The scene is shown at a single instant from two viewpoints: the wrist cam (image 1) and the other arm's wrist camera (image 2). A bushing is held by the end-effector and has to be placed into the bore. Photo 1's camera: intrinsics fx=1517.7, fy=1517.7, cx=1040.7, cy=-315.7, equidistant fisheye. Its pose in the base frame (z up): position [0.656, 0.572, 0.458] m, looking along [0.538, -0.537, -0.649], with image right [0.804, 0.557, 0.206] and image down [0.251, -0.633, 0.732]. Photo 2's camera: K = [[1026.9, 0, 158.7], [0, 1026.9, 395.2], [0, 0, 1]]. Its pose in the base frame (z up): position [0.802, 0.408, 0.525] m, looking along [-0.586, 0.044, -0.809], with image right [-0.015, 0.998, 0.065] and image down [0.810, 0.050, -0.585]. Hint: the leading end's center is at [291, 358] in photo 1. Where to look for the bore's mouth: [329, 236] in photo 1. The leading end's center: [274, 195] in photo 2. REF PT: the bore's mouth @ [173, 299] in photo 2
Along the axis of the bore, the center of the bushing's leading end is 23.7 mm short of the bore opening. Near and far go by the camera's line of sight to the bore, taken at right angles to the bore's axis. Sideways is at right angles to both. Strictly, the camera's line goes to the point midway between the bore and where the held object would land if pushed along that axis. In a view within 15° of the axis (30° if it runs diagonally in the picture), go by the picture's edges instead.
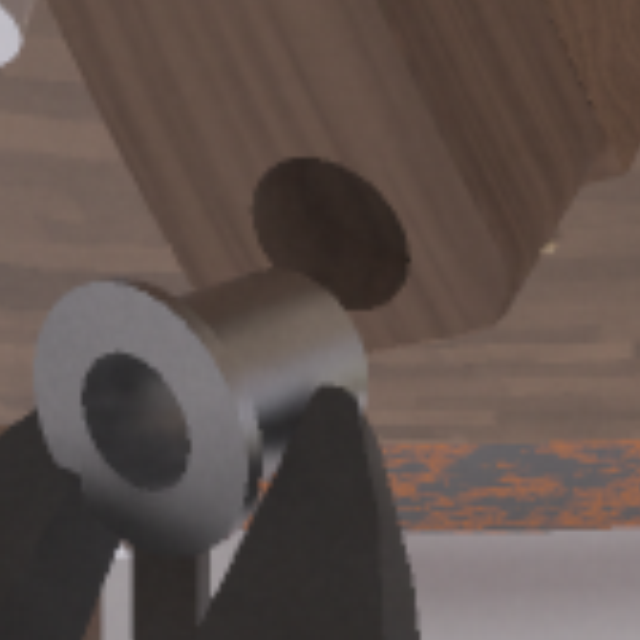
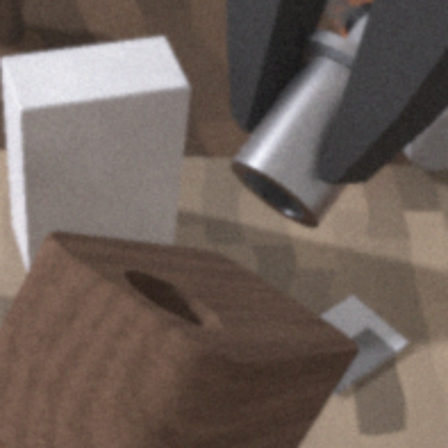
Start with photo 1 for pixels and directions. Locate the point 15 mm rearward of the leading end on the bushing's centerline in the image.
[193, 398]

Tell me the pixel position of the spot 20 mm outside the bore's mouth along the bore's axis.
[246, 335]

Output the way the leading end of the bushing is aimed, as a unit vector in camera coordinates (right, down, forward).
[0.13, 0.14, 0.98]

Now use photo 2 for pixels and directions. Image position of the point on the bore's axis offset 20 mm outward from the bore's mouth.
[231, 195]

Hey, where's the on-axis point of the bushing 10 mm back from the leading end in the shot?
[310, 144]

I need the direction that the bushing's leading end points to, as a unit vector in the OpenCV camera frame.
[-0.59, 0.81, -0.01]

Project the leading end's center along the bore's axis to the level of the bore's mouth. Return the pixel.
[202, 321]

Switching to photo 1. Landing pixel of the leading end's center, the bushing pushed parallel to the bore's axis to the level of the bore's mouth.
[386, 234]

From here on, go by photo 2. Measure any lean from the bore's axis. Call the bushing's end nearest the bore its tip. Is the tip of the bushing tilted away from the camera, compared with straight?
No

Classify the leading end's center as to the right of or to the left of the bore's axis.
Right

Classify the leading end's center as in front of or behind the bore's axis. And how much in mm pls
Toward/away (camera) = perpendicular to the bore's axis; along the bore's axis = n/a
3.9 mm in front

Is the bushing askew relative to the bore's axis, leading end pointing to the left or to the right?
Left

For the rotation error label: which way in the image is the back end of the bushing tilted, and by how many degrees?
Right, 6°

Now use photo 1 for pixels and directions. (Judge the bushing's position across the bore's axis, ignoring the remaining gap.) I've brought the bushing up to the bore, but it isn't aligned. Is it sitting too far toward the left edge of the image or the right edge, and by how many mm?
The right edge, 4.6 mm

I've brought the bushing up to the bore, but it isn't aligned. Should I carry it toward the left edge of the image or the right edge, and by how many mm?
The left edge, 4.6 mm
